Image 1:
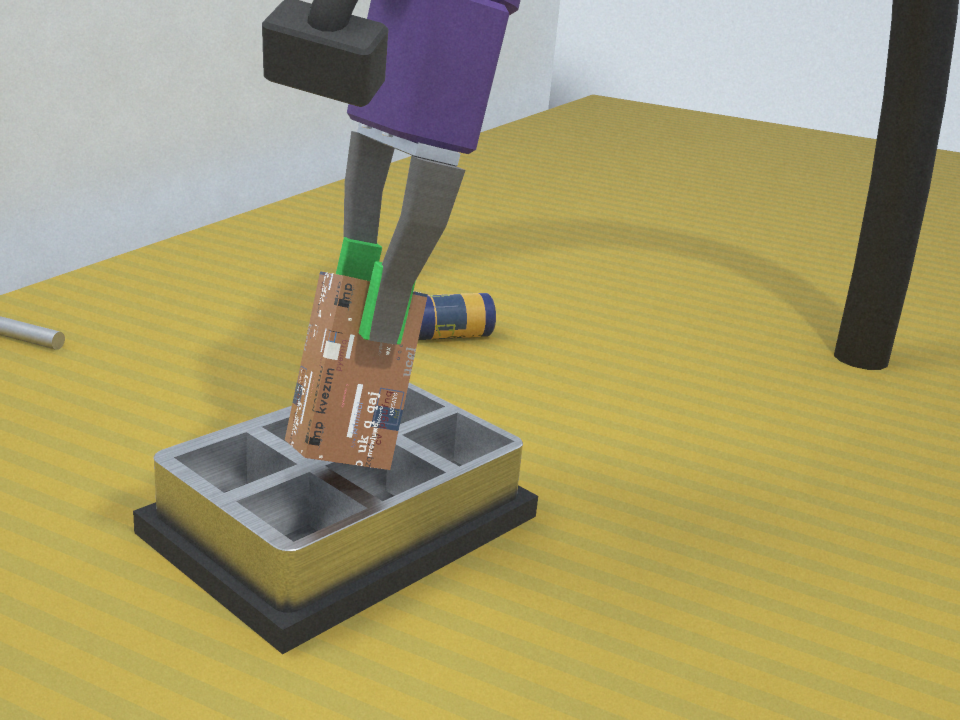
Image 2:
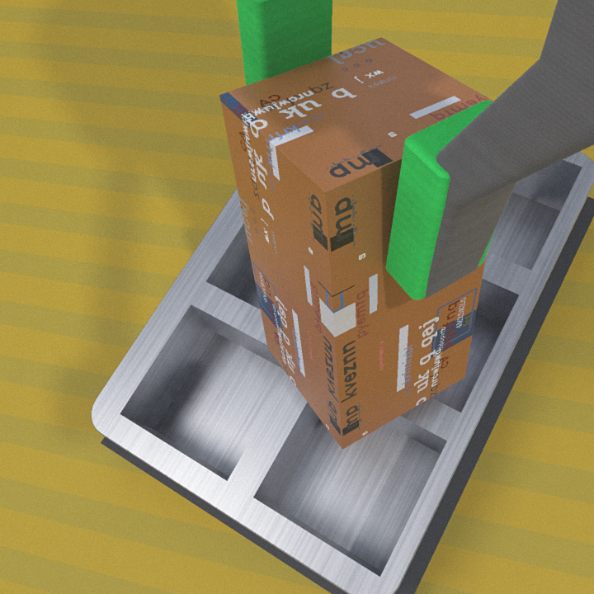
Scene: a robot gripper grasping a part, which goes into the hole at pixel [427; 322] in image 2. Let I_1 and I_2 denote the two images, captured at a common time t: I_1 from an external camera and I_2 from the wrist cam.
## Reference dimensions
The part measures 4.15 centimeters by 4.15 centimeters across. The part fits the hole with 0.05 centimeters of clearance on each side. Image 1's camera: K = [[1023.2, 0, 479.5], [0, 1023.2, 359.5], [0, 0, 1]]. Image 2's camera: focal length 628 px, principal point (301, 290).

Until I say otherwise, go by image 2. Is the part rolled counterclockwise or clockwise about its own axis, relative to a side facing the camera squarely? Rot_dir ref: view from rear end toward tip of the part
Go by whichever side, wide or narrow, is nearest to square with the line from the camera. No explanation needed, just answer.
Counterclockwise
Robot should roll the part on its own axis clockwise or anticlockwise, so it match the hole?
anticlockwise
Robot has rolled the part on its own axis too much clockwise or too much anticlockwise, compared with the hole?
clockwise
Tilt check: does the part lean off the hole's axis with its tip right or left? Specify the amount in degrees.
Left, 2 deg
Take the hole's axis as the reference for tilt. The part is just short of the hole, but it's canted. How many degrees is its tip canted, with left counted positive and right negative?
+2°
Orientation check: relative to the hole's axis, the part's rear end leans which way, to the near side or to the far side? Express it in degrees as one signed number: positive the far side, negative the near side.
+22
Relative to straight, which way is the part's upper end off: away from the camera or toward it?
Its upper end is off away from the camera.
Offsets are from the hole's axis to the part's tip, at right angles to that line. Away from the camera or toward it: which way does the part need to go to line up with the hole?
away
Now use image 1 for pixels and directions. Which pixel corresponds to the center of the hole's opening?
(385, 469)
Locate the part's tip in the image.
(336, 454)
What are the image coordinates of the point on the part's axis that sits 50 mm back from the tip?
(357, 353)
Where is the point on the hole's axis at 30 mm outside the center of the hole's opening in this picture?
(388, 415)
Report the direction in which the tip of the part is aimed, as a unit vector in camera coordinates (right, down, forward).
[-0.21, 0.98, 0.04]
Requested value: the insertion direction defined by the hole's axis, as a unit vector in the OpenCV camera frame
[-0.08, 0.91, 0.40]
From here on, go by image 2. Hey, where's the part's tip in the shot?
(362, 362)
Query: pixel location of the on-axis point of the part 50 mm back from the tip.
(360, 233)
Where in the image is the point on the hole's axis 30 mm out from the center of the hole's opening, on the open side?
(432, 286)
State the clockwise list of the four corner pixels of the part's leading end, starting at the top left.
(267, 348), (378, 291), (464, 377), (342, 449)
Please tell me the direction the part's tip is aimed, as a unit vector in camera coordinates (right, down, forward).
[0.08, 0.69, 0.72]
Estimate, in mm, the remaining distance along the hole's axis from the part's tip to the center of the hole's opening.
12.2 mm
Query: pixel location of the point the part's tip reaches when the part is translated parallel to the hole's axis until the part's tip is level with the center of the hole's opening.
(364, 372)
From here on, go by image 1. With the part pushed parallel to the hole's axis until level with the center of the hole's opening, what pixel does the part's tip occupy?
(335, 476)
